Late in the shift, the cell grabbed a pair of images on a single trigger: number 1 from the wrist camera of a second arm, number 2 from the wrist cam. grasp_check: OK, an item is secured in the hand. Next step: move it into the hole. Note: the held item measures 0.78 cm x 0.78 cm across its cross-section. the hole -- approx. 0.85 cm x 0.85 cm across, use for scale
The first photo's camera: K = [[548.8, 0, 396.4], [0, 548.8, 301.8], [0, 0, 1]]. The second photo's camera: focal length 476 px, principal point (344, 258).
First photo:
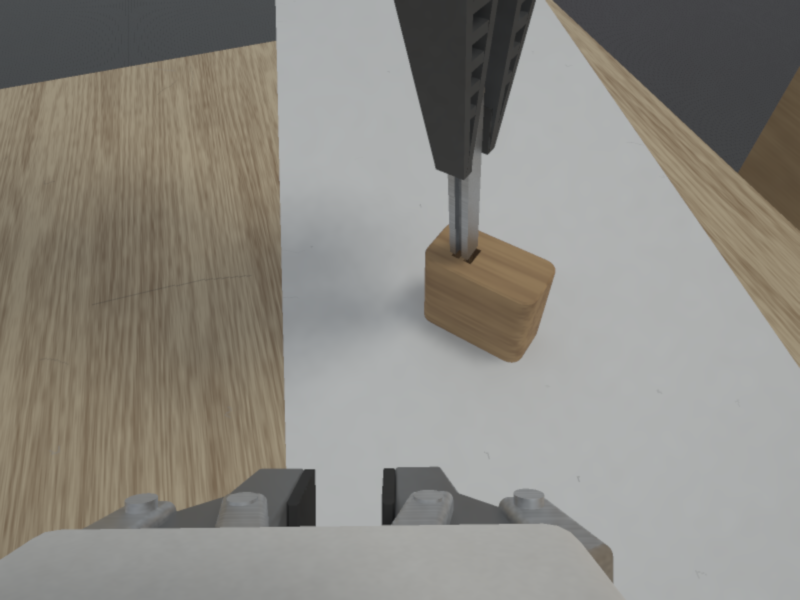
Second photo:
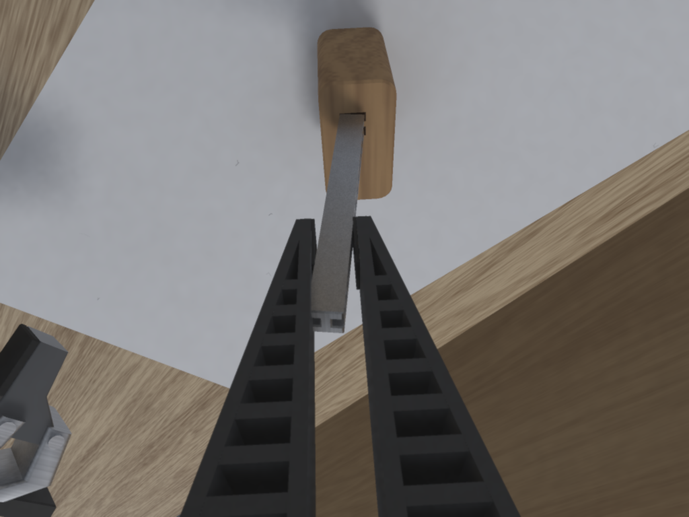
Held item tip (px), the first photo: (463, 249)
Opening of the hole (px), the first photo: (466, 253)
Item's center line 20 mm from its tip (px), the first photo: (464, 215)
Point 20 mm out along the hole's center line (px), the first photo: (470, 214)
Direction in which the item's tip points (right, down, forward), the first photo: [0.10, 0.52, 0.85]
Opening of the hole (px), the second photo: (352, 124)
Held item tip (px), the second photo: (352, 124)
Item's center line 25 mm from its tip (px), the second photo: (345, 171)
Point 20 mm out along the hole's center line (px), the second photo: (356, 160)
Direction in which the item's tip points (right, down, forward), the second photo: [0.08, -0.74, 0.67]
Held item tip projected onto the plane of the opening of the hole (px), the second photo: (351, 121)
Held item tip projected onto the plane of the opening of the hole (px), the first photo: (463, 252)
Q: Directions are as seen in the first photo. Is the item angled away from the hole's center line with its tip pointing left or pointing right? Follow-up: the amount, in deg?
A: 3° right
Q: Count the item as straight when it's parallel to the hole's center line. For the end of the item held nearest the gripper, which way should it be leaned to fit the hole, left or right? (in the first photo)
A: right
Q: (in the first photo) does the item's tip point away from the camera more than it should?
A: yes
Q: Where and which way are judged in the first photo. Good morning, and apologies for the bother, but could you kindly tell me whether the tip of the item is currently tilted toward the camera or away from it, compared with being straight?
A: Away
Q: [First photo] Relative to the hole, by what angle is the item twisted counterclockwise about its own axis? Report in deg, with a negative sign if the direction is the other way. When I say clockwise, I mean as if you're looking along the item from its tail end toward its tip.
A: -1
